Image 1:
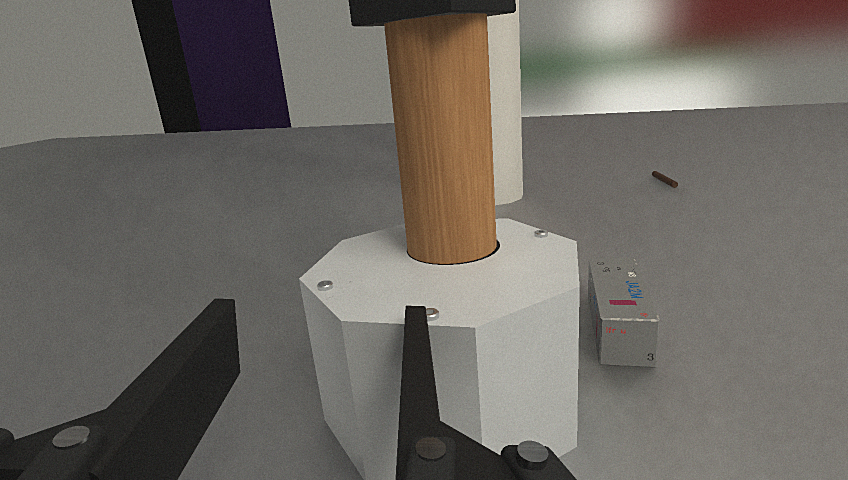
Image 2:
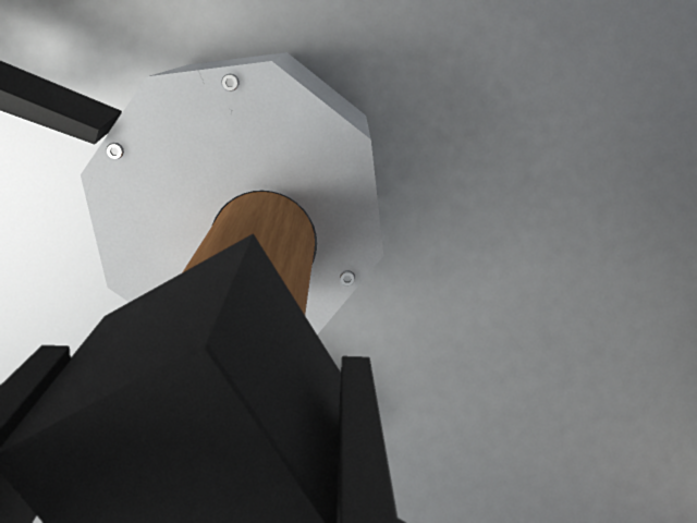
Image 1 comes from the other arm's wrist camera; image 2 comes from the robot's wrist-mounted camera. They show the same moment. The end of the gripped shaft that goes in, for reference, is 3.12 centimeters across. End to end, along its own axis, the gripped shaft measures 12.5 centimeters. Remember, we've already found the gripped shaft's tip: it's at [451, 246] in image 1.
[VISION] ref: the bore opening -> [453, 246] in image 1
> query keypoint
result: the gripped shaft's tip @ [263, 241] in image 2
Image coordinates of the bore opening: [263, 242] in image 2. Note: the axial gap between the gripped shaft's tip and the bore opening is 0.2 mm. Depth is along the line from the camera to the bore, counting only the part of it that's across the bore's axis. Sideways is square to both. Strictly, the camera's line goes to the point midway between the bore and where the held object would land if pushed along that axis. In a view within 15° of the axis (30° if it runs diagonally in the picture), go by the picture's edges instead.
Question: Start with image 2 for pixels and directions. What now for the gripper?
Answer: It's lined up and straight, so push it straight in.
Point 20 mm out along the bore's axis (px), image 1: [449, 191]
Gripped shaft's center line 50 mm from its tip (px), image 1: [441, 99]
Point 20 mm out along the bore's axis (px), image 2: [255, 263]
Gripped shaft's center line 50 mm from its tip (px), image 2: [241, 302]
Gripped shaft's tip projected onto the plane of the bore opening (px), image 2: [263, 241]
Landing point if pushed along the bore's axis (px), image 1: [451, 246]
